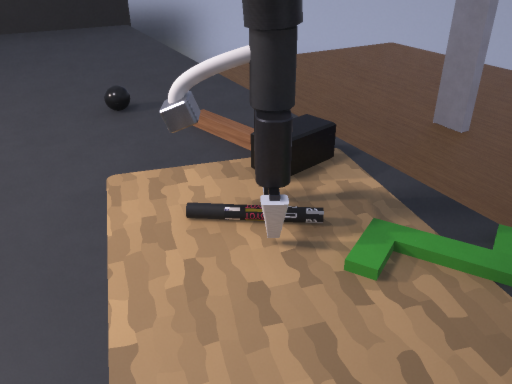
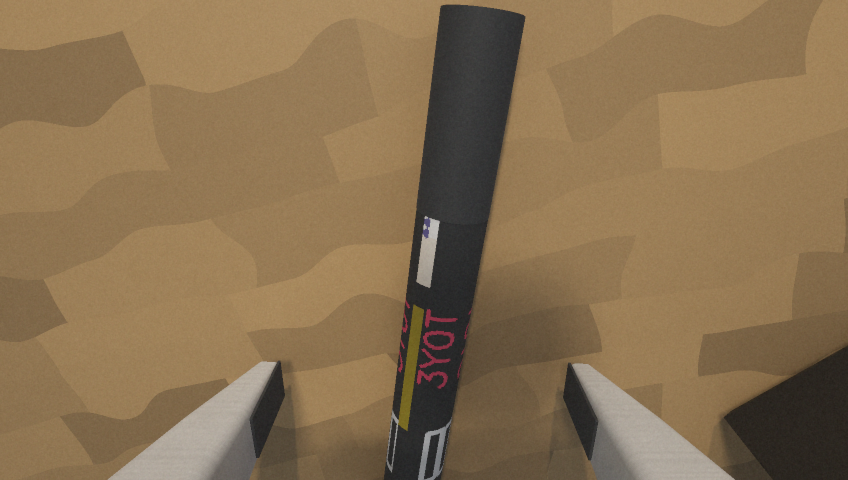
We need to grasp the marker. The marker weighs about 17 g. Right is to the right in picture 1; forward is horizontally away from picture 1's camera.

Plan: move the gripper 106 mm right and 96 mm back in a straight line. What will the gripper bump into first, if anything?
The marker
